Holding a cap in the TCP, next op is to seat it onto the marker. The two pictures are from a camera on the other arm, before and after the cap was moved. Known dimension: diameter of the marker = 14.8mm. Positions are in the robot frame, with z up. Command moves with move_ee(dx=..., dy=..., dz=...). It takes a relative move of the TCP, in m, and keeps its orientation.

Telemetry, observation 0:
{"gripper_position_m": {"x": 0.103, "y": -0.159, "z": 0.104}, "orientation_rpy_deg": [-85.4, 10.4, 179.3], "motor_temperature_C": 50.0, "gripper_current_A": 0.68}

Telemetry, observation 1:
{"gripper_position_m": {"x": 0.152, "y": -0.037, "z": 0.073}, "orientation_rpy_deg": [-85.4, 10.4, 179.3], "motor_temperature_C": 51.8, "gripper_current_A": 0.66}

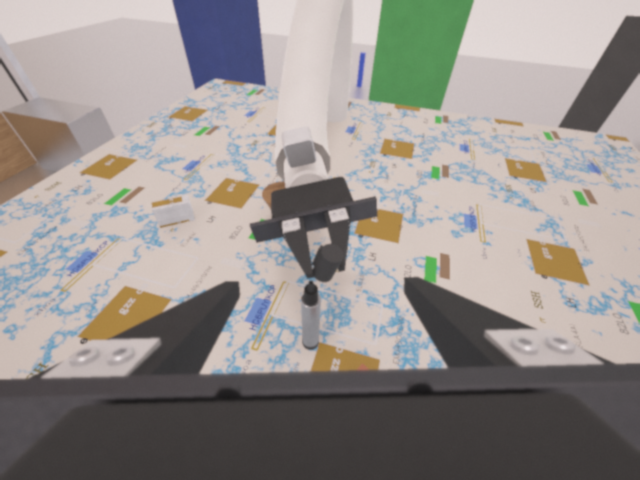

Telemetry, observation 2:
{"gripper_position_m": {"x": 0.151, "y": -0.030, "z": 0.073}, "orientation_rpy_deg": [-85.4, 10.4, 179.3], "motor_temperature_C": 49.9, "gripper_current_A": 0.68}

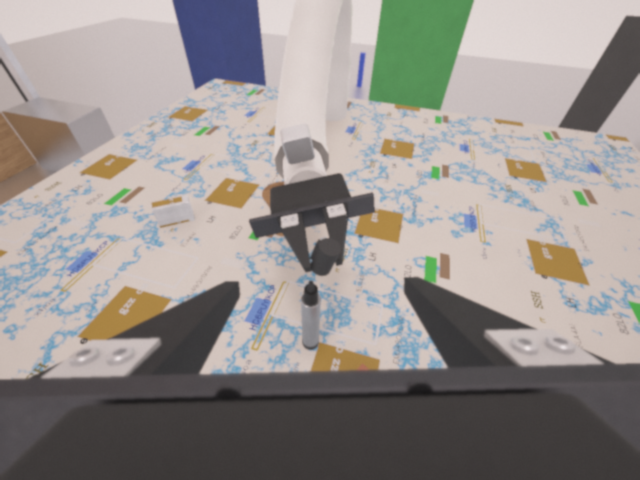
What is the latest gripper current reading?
0.68 A

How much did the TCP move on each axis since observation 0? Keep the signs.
{"x": 0.048, "y": 0.129, "z": -0.031}
